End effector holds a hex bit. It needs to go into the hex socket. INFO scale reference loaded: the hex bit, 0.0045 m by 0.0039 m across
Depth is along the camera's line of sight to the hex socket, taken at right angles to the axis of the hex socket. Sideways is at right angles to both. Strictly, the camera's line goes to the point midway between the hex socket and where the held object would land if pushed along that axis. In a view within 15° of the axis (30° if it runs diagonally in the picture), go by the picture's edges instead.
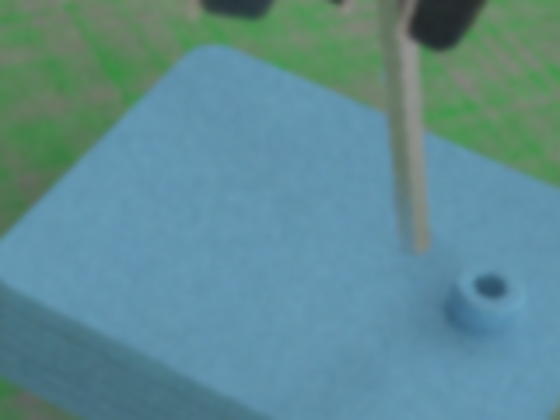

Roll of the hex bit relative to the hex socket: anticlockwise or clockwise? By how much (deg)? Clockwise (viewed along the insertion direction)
Hard to tell from this view: probably between 16.0° clockwise and 19.0° anticlockwise. A closer look or another angle would help.
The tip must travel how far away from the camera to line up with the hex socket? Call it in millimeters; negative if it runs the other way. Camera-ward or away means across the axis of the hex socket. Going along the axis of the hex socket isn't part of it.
5.9
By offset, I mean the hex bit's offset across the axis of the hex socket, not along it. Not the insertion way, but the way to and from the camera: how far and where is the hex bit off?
5.9 mm too close to the camera
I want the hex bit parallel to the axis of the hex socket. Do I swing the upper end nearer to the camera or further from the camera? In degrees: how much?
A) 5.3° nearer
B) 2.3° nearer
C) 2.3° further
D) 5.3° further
A
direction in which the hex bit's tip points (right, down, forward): [0.18, 0.77, 0.62]
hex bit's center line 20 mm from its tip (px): x=403, y=103
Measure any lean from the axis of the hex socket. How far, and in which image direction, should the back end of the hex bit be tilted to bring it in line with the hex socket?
18.0° to the right
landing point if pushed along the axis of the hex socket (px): x=400, y=289
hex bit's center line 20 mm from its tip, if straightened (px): x=454, y=120
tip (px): x=414, y=247
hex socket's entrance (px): x=490, y=285
